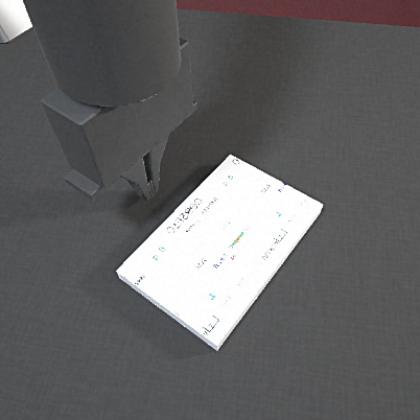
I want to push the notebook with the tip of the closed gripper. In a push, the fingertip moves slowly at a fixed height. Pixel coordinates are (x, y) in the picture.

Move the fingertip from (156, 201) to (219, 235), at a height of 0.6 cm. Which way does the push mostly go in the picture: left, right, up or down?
right

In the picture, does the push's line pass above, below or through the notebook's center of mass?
Through it

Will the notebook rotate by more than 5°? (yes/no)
no
